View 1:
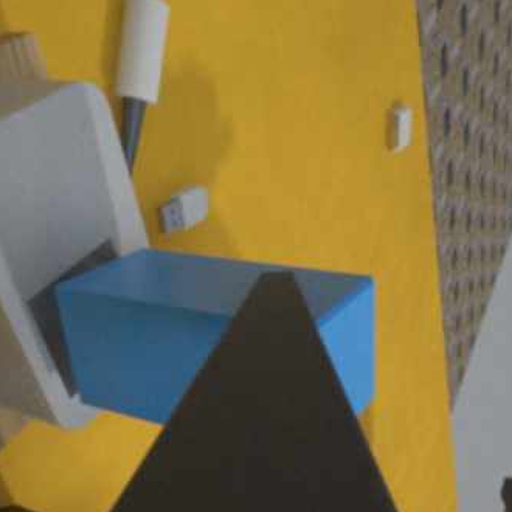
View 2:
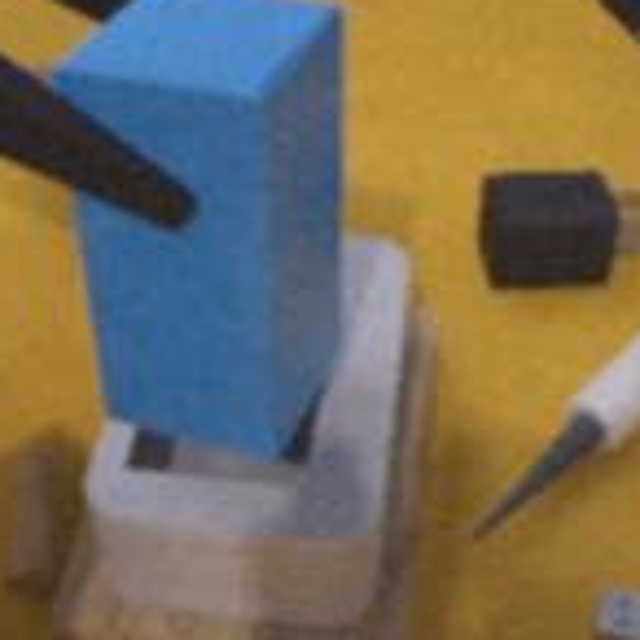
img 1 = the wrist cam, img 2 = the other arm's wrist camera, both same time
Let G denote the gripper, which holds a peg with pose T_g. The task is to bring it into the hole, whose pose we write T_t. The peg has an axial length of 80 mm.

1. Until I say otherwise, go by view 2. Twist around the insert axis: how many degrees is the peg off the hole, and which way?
13°, clockwise
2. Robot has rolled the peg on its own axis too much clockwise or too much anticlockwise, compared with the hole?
clockwise
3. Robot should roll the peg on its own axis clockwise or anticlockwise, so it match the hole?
anticlockwise
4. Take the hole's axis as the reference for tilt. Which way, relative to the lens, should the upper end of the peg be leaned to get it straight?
Toward the lens
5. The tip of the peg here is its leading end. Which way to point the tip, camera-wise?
Away from the camera.
